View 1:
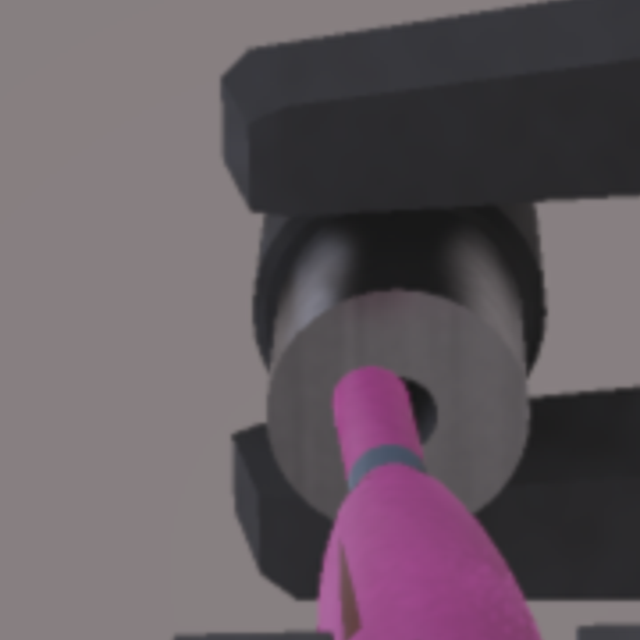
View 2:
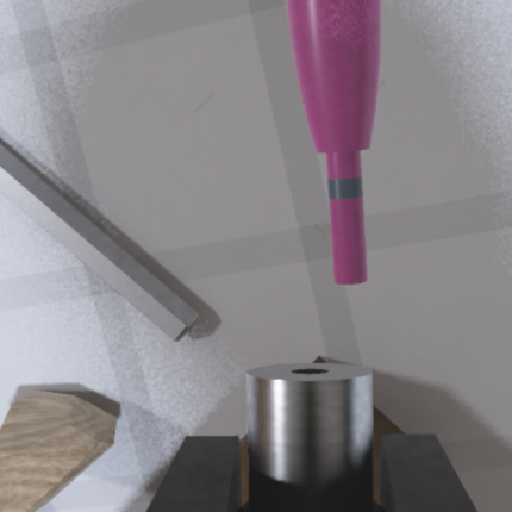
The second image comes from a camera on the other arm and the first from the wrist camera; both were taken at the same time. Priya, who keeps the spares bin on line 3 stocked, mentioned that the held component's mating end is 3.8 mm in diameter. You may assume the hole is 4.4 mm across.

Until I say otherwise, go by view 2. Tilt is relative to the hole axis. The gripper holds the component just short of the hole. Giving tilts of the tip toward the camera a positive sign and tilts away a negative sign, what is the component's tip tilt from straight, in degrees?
-6.2°
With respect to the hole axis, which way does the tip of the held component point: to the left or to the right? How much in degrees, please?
3.3° right
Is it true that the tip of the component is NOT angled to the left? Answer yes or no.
yes
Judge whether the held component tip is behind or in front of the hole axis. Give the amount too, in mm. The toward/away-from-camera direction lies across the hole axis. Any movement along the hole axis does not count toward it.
1.4 mm behind
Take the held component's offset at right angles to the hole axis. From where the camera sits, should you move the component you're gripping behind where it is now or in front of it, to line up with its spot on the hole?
In front
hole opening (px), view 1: (397,415)
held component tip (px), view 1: (369,399)
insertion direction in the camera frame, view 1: [0.01, -0.41, 0.91]
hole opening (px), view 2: (309,371)
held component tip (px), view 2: (350,281)
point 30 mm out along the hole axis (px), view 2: (307,98)
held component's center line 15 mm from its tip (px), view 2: (342,146)
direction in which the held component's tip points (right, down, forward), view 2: [0.07, 0.97, 0.23]
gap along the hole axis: 9.9 mm
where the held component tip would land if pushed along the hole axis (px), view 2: (351,369)
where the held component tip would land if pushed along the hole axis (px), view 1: (372,332)
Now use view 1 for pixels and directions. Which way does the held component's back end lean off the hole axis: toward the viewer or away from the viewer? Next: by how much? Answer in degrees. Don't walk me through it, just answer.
3.2° away
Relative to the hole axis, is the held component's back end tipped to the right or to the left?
right
